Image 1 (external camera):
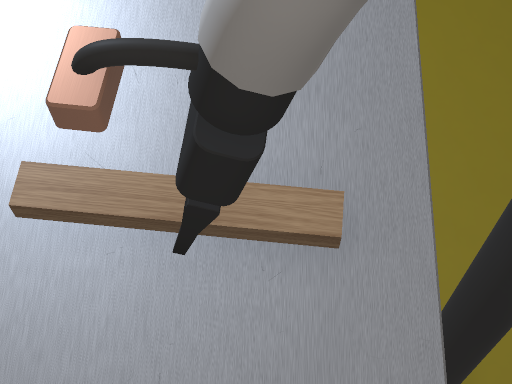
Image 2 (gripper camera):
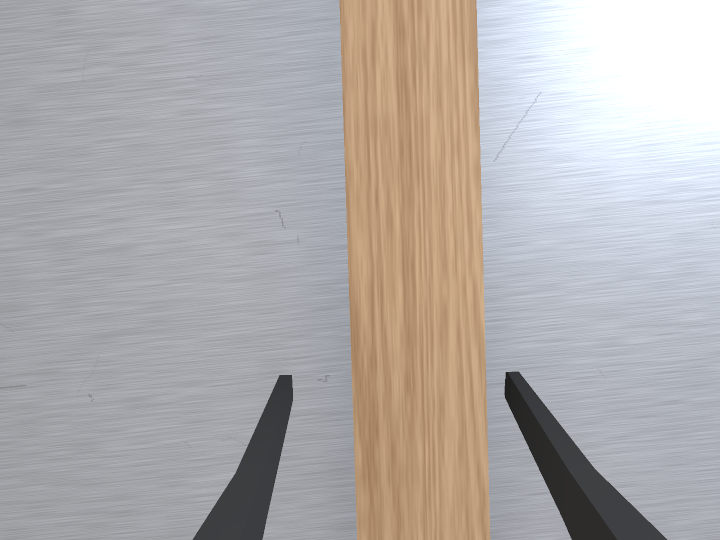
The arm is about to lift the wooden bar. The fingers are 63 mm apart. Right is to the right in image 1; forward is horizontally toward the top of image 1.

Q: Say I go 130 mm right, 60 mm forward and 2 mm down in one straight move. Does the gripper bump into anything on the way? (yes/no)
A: yes
